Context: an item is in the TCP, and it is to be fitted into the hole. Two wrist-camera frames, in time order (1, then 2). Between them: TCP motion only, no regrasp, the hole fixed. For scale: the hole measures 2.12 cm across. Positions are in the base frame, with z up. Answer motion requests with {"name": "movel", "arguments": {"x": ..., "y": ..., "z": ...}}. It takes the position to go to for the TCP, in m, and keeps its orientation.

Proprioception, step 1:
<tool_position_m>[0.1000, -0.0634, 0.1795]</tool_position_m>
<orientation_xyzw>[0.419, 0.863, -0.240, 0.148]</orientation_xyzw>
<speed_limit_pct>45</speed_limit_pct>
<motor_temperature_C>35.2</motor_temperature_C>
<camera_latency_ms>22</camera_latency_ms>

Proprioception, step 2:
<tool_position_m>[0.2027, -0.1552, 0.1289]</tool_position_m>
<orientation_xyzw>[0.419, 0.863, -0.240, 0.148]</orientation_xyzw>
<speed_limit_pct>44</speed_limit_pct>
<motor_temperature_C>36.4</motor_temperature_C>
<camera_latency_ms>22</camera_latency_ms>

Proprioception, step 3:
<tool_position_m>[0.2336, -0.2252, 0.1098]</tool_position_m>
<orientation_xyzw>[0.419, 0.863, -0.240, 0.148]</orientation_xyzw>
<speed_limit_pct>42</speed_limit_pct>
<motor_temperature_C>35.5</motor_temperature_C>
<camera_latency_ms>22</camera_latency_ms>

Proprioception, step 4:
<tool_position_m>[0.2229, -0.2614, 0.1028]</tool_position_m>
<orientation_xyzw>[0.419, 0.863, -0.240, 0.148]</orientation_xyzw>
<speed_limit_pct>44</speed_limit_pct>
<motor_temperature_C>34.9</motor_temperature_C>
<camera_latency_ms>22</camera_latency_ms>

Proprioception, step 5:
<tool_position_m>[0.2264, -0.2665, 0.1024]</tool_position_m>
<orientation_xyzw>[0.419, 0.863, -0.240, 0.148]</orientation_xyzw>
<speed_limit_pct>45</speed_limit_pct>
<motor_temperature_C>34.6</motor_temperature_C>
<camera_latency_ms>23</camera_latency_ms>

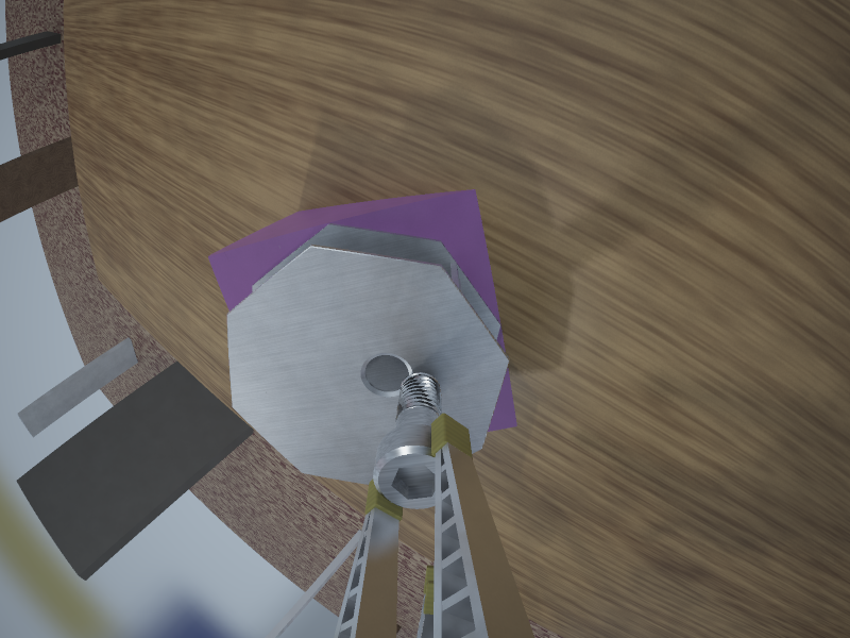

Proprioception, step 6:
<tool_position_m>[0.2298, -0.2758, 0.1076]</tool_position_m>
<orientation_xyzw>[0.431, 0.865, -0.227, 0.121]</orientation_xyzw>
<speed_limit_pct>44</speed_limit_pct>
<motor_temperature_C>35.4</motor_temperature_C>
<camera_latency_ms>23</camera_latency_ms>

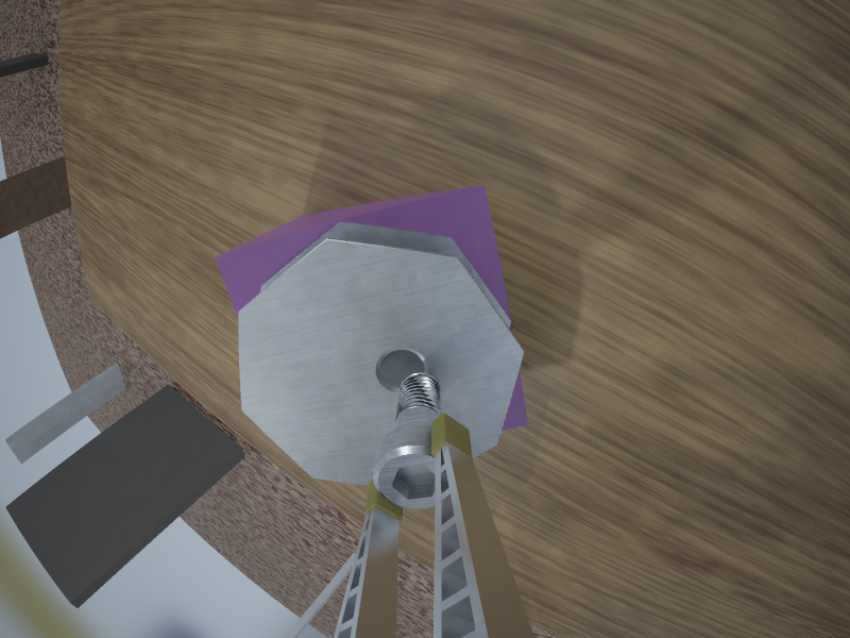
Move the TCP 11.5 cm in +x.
{"name": "movel", "arguments": {"x": 0.3448, "y": -0.2758, "z": 0.1076}}
